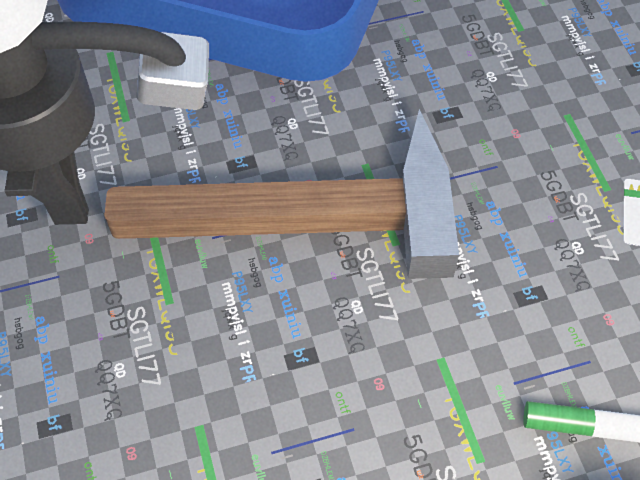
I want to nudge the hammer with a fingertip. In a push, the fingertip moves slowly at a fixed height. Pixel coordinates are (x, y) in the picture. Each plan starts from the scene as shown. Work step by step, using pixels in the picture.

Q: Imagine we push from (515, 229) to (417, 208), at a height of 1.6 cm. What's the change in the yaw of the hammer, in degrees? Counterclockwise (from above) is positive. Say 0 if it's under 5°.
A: Center of mass: (409, 206)
Looking along the push, its line passes 0.1 cm left of the center of mass.
That leaves almost no lever to turn it.
Answer: 0

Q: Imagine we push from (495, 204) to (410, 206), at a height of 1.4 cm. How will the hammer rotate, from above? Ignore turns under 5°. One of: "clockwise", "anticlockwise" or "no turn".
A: Center of mass: (409, 206)
The line of the push goes through the center of mass.
That leaves almost no lever to turn it.
Answer: no turn

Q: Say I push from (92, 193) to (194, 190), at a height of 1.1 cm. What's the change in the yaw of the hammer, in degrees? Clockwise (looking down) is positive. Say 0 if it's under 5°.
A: Center of mass: (409, 206)
Looking along the push, its line passes 2.0 cm left of the center of mass.
The fingertip meets that side 53° from head-on, so it slides along it, and the force ends up near the center of mass.
Answer: 0
